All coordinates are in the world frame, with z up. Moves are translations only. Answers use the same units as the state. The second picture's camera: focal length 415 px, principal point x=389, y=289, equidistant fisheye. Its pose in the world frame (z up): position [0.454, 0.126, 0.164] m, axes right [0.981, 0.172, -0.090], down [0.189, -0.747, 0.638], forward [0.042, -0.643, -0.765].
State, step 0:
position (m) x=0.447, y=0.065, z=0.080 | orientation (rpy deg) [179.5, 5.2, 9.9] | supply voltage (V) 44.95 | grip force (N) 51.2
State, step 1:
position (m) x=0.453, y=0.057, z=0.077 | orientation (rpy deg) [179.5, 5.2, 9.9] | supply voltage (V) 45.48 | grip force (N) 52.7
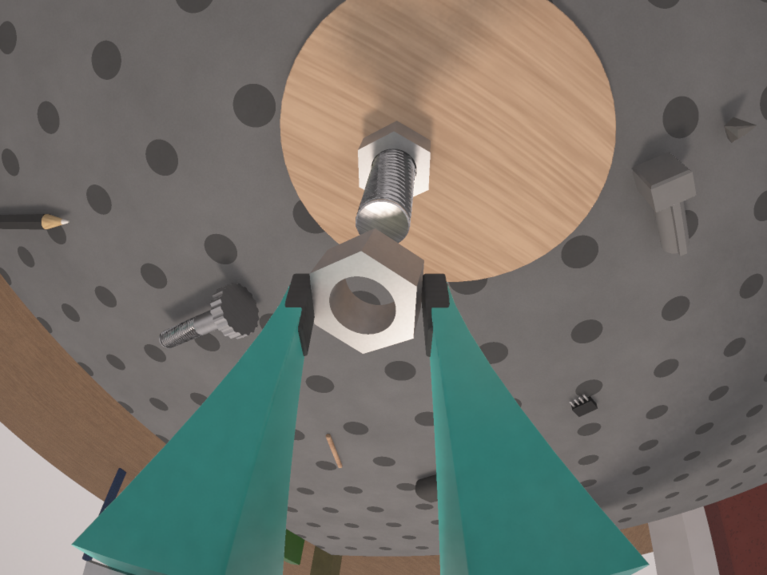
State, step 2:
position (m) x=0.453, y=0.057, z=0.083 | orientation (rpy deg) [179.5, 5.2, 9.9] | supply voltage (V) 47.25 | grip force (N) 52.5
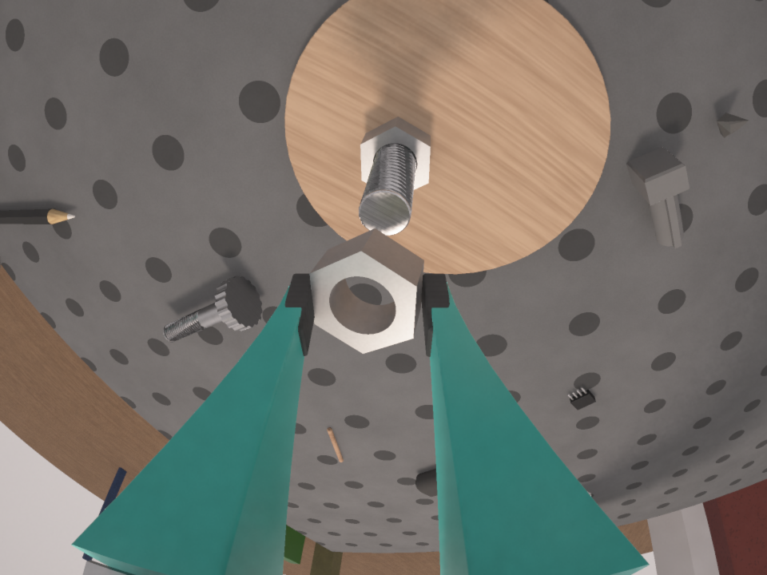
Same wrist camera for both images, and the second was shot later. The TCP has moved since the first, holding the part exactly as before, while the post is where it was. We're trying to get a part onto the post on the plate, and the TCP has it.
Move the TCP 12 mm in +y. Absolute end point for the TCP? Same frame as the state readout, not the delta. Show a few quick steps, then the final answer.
Now at x=0.453, y=0.057, z=0.083
Move by x=0.000, y=0.012, z=0.000
x: 0.453 + 0.000 = 0.453
y: 0.057 + 0.012 = 0.069
z: 0.083 + 0.000 = 0.083
So: x=0.453, y=0.069, z=0.083
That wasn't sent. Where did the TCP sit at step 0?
x=0.447, y=0.065, z=0.080
